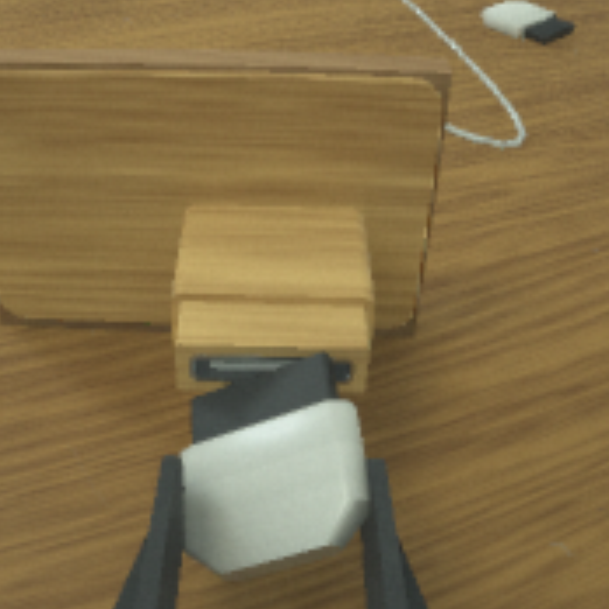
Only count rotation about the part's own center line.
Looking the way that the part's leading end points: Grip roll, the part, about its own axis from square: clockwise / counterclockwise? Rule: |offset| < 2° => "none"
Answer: counterclockwise
